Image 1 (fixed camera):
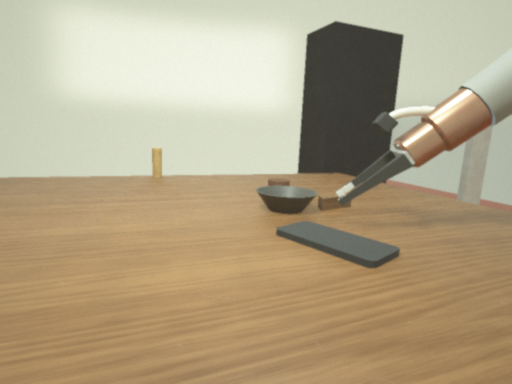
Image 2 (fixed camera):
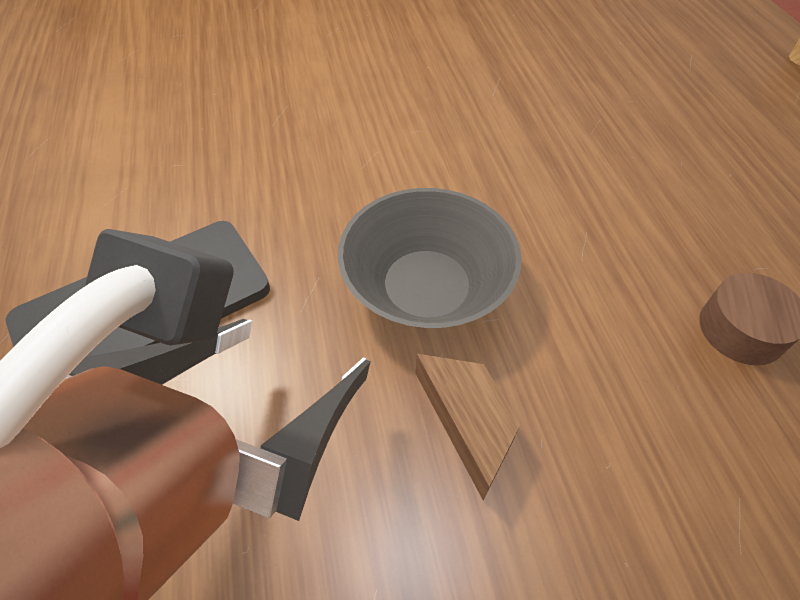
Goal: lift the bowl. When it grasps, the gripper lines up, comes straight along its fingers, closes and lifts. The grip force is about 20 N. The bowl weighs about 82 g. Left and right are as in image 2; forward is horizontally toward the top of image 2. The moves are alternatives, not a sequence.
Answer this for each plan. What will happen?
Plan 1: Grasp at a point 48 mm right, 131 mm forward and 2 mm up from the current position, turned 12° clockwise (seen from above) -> It slips out as the fingers close.
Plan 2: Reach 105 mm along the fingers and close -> A finger hits the table on the way in.
